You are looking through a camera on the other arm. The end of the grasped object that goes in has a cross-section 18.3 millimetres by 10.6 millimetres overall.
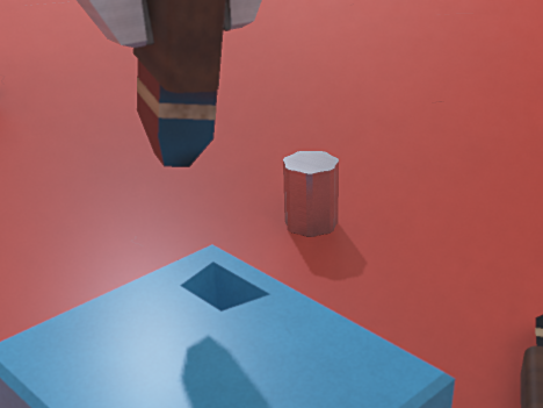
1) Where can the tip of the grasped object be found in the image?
[170, 159]
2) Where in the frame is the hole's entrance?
[220, 287]
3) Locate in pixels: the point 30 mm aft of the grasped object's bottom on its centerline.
[177, 13]
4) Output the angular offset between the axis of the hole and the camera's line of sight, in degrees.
57°
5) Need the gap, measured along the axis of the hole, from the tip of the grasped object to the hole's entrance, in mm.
26 mm
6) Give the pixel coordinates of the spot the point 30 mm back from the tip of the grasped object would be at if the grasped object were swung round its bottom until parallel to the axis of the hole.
[153, 10]
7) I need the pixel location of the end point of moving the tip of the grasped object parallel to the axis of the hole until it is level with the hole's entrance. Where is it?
[183, 265]
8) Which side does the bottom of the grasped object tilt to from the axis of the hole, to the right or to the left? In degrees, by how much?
left, 8°
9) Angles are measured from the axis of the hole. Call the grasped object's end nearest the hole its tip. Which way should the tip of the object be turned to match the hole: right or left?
Right
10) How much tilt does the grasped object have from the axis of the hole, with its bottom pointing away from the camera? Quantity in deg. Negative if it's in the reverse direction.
3
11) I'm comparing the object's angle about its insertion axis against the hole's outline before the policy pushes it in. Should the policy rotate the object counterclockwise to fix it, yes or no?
Yes.
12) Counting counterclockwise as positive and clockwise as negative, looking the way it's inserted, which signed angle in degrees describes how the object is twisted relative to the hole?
-17°
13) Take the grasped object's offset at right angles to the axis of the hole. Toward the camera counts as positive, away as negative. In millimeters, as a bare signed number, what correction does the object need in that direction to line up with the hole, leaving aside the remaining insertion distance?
11
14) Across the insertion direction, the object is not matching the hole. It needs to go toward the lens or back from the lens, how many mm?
Toward the lens, 11 mm.
